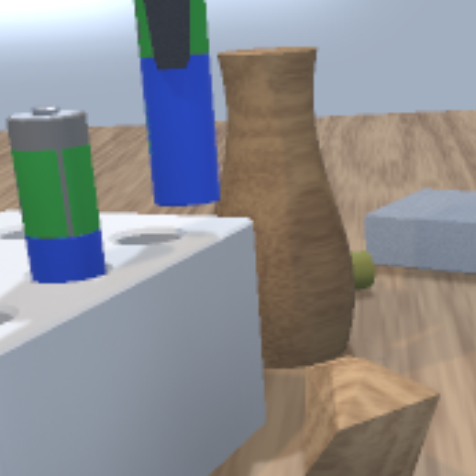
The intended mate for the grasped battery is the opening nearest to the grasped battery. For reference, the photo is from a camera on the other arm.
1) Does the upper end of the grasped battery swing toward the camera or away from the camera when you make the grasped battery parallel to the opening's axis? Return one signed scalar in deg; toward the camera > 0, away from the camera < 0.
4

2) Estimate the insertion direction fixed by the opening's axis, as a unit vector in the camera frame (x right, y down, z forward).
[0.05, 0.90, 0.44]

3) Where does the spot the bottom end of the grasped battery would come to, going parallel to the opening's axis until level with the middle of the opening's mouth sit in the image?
(190, 233)

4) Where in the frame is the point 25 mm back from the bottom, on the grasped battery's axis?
(176, 77)

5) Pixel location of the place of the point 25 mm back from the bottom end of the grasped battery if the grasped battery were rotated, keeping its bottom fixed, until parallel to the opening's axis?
(176, 78)

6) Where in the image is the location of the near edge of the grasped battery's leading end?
(188, 206)

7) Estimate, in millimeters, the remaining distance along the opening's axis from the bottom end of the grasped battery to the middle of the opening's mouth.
6 mm

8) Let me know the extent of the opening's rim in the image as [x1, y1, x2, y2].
[113, 228, 181, 243]

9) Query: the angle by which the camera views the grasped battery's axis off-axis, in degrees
84°

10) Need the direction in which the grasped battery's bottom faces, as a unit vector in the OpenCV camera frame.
[0.06, 0.93, 0.37]

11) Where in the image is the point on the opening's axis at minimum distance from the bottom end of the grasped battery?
(144, 205)

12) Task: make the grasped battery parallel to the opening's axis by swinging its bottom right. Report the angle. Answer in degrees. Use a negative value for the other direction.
0

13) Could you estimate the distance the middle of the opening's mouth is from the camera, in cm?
23.4 cm

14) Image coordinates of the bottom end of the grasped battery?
(187, 202)
